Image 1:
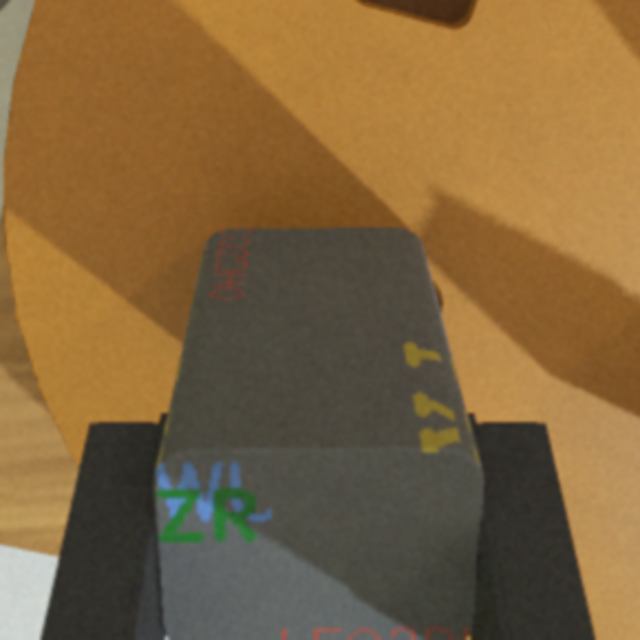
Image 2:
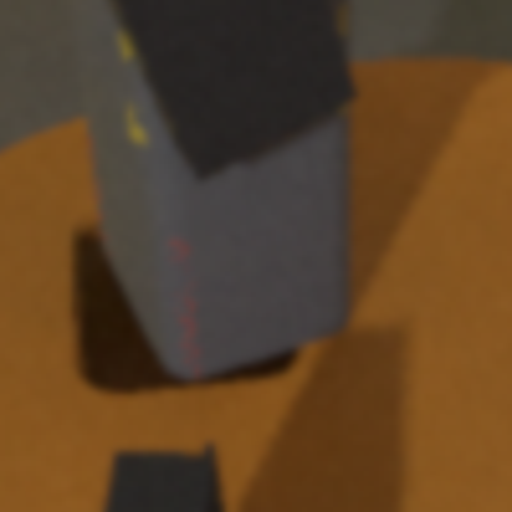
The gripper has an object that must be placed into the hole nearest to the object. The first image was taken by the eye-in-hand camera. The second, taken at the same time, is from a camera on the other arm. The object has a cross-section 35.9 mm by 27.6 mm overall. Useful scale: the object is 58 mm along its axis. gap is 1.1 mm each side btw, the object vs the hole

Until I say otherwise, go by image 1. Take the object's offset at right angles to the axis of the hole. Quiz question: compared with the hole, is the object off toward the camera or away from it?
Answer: Toward it
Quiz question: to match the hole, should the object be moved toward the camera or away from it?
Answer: Away from it
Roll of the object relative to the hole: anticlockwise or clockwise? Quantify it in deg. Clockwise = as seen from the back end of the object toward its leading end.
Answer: 15 deg anticlockwise
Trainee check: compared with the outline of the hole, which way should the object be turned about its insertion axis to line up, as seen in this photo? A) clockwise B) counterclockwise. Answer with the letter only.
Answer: A
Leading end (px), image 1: [313, 303]
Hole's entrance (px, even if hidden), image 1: [310, 334]
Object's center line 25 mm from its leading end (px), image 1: [315, 388]
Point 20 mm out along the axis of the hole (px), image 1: [310, 402]
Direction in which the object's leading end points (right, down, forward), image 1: [-0.01, -0.30, 0.95]
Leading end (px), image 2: [221, 278]
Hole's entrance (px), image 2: [182, 287]
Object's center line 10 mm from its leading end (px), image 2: [217, 224]
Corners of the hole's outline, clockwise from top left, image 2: [77, 214], [267, 196], [304, 368], [83, 392]
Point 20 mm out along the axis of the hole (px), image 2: [171, 177]
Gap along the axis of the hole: 0.1 mm
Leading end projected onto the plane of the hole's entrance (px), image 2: [221, 278]
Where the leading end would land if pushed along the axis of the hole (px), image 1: [313, 303]
